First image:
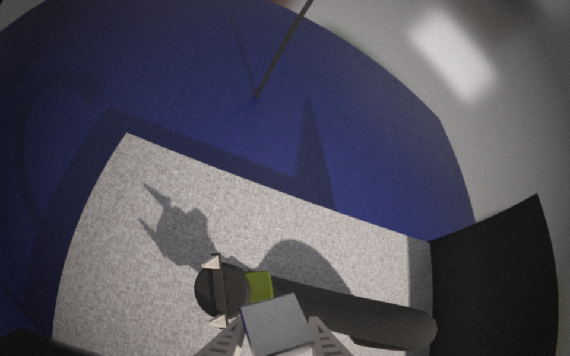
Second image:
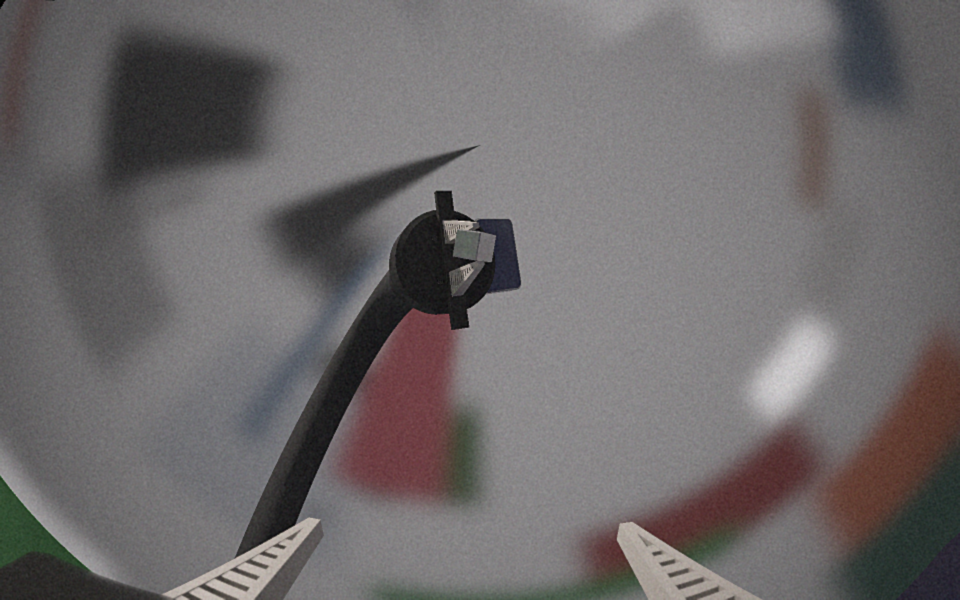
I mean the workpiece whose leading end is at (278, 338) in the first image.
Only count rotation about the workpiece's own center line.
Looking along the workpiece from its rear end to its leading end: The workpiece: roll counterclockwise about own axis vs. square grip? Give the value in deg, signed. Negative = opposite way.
19
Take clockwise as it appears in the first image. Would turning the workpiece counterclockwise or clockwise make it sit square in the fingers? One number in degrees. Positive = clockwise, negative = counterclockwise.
19
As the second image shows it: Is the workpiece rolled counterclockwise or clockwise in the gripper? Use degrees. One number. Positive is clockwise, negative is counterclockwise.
19
